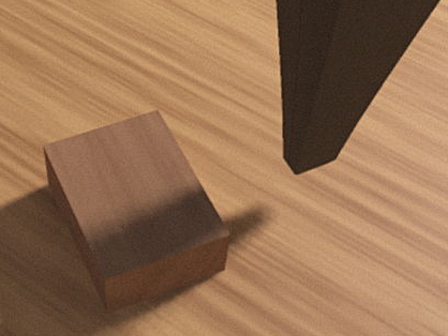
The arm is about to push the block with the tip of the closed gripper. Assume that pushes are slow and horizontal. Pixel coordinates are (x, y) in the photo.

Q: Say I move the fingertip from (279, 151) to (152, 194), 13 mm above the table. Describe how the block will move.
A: It slides along with almost no turn.
